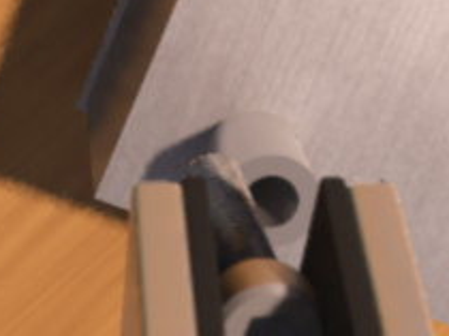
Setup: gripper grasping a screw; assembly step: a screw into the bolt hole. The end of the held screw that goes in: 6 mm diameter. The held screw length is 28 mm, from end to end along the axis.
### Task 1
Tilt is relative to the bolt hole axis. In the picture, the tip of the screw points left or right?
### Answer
left
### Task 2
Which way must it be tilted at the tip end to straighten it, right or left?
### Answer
right
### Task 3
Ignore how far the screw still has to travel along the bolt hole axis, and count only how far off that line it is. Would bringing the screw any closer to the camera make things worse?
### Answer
Yes
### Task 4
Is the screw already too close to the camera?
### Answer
Yes
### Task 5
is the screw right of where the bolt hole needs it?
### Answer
no
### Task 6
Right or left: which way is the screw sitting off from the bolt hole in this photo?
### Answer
left
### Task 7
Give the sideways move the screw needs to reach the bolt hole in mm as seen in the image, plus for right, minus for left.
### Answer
+5 mm
